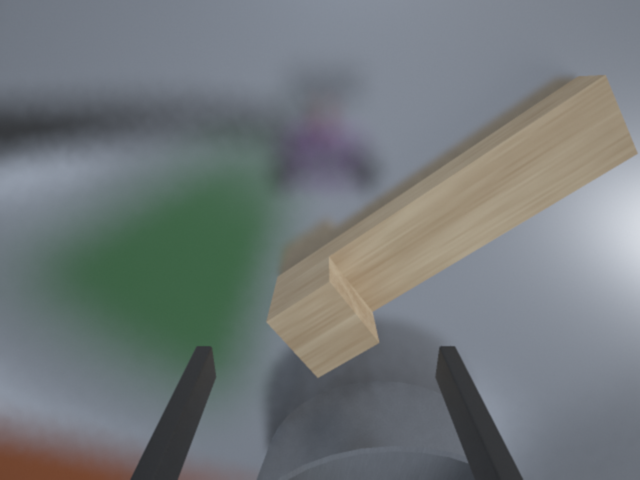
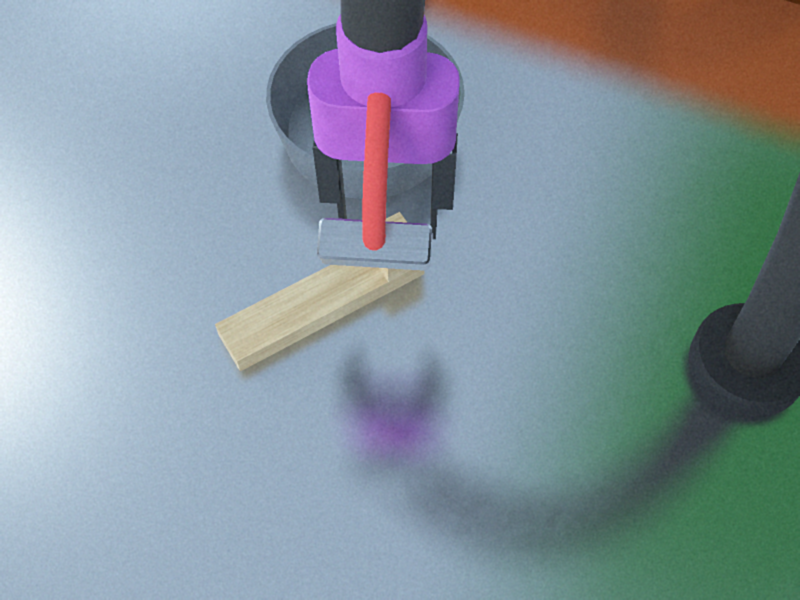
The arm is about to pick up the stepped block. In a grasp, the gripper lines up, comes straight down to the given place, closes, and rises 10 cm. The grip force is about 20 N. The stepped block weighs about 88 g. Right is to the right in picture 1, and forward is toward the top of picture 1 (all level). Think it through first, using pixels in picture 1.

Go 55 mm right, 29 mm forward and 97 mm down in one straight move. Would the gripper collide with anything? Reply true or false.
Path of the gripper's tip: (325, 359) to (438, 179)
Height above the table: 97 mm to 0 mm
After 96 mm, a finger hits the stepped block at (504, 187).
Answer: true
